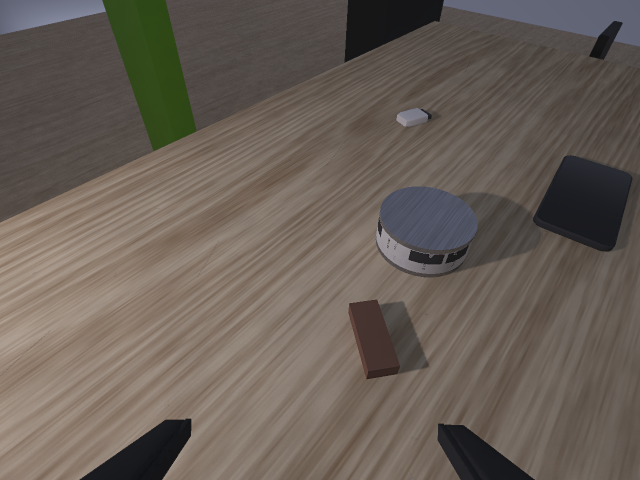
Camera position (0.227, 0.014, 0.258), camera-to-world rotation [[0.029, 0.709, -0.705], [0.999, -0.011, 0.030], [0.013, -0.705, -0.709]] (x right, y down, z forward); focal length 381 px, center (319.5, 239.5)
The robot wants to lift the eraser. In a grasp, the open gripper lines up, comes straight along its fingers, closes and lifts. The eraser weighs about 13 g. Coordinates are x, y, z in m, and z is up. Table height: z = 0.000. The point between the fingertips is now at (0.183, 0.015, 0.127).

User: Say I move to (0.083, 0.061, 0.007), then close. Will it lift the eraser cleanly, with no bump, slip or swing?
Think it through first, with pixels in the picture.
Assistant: Open fingertips: (319, 339) and (427, 342)
Their height above the table: 0.007 m
Way in: clear.
The fingers overlap it by 0.010 m from their tips.
Width at the pads: 0.024 m
Once gripped, the pads press on it about 10° from head-on.
Weight: about 13 g
Center of mass: (372, 337)
The pads can hold that.
Answer: Yes
